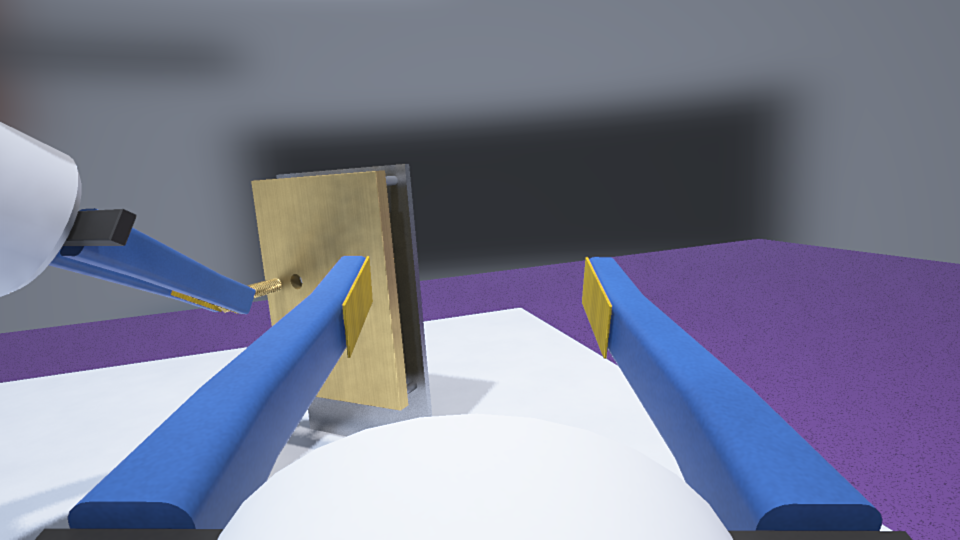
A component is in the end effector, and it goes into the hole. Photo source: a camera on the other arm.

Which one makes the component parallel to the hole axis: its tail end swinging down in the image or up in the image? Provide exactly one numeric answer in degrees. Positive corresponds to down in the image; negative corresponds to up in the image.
0
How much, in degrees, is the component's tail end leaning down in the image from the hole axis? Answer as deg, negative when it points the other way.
0
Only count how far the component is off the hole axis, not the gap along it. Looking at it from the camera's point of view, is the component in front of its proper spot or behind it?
behind
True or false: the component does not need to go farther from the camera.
True
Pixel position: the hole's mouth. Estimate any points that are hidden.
(296, 281)
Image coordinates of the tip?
(277, 284)
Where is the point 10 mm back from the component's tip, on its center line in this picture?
(263, 288)
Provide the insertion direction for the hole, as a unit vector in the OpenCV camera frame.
[0.46, -0.19, 0.87]
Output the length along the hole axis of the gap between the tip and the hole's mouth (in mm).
1.5
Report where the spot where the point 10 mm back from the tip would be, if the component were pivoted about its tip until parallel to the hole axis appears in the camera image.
(263, 288)
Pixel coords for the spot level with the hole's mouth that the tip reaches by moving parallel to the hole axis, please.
(279, 284)
